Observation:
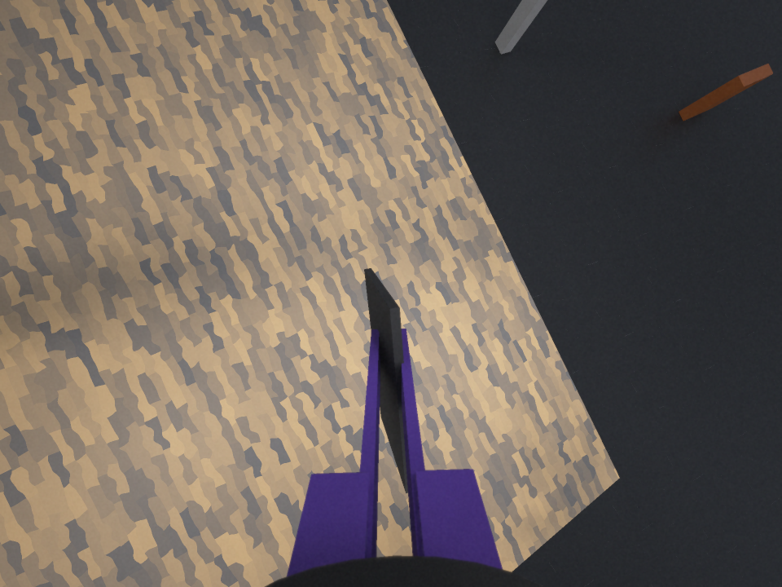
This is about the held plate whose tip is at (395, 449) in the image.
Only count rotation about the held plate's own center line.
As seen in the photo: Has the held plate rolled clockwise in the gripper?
no
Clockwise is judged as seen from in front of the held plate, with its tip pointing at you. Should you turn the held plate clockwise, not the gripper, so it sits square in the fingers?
no
